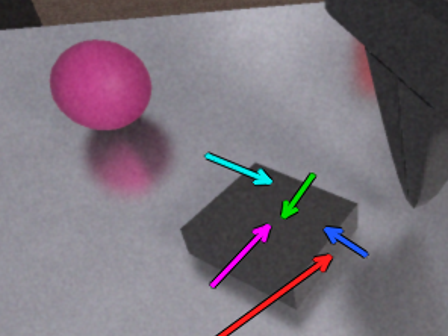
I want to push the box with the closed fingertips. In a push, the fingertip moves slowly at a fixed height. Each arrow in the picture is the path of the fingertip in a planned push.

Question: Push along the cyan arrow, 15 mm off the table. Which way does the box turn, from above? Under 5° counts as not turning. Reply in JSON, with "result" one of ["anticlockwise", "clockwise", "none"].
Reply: {"result": "clockwise"}
